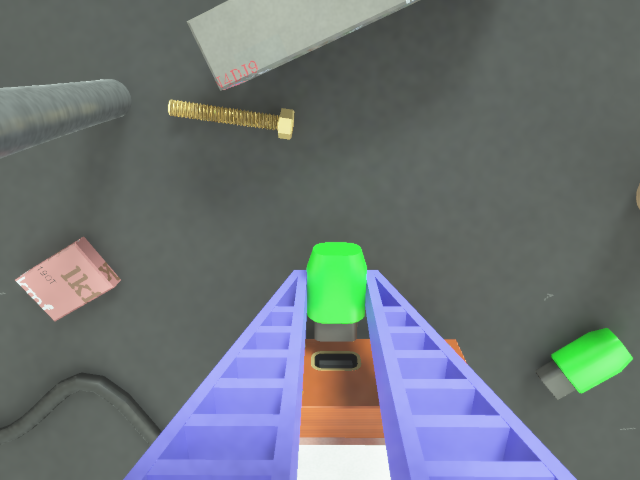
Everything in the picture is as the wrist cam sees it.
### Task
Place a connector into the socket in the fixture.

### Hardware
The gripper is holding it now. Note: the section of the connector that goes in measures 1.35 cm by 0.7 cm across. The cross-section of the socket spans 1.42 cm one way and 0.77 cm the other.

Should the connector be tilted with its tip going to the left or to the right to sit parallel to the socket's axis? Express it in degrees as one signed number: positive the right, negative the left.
0
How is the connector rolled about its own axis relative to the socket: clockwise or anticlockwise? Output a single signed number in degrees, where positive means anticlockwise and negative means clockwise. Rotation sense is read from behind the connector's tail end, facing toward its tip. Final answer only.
0
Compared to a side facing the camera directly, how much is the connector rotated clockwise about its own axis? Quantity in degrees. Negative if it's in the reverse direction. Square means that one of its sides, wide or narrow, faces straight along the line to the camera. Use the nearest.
-2
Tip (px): (335, 335)
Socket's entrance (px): (335, 360)
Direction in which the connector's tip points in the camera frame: [0.00, 0.92, 0.39]
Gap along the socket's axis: 10.0 mm
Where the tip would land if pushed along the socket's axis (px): (335, 360)
